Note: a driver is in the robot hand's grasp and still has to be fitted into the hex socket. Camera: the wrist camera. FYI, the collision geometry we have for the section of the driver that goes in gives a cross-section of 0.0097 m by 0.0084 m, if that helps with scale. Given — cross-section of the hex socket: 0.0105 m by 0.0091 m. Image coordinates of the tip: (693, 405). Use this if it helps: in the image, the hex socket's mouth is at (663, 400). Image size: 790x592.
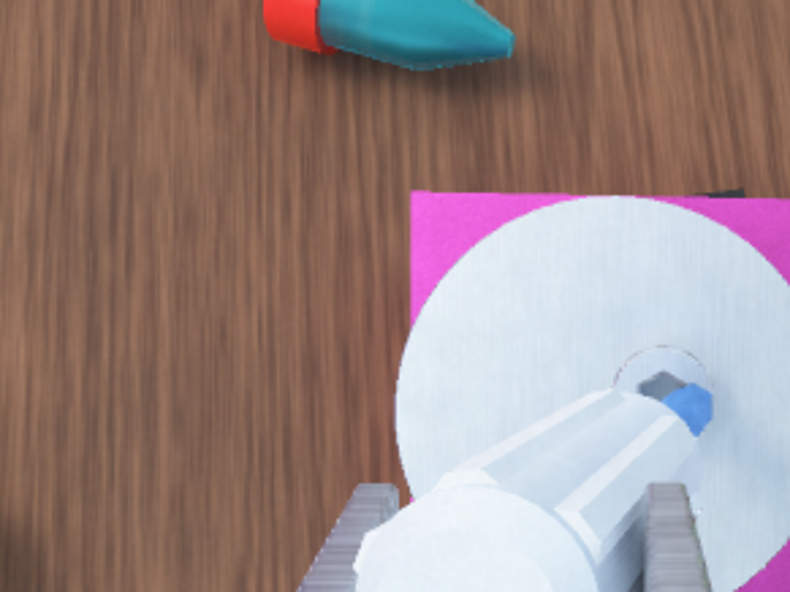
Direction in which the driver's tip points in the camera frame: [0.16, -0.08, 0.98]
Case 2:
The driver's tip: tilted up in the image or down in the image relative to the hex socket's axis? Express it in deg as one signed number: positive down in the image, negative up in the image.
+1
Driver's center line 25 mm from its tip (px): (676, 421)
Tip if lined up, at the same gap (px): (663, 401)
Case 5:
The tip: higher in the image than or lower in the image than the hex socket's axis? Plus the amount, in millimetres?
0.8 mm lower
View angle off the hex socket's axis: 8 degrees
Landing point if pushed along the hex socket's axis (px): (692, 403)
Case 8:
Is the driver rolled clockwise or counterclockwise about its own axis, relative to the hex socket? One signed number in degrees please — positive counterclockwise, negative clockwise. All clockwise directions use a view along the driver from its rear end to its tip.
+1
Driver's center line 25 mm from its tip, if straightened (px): (699, 424)
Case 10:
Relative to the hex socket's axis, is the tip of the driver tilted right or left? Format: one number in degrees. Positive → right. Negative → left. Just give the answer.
+10
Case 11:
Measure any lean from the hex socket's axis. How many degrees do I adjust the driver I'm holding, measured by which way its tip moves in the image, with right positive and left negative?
-10°
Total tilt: 10 degrees
